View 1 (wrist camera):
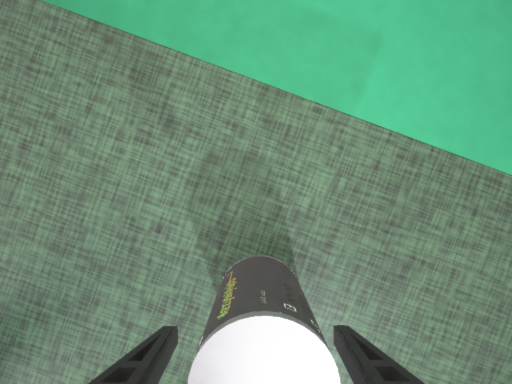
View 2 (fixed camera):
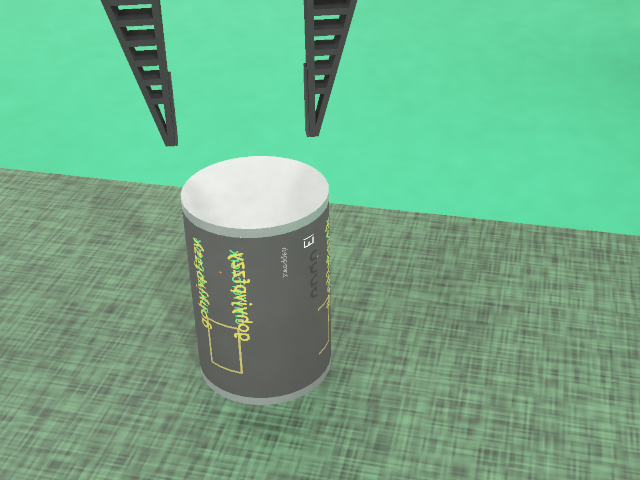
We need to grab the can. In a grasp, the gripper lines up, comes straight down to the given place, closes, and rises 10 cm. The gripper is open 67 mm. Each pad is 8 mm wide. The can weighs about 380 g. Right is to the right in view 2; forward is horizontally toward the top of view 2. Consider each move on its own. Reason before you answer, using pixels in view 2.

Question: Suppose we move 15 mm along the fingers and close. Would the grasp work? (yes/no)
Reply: Open fingertips: (181, 168) and (306, 159)
Their height above the table: 107 mm
Way in: clear.
The fingers overlap it by 3 mm from their tips.
They meet a corner or a slope.
That's too steep for friction to hold.
Answer: no

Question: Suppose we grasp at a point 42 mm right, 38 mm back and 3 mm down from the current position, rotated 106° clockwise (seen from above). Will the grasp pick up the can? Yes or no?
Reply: Open fingertips: (311, 211) and (333, 146)
Their height above the table: 119 mm
Way in: clear.
Between the pads: nothing. They close 9 mm short of it.
Answer: No
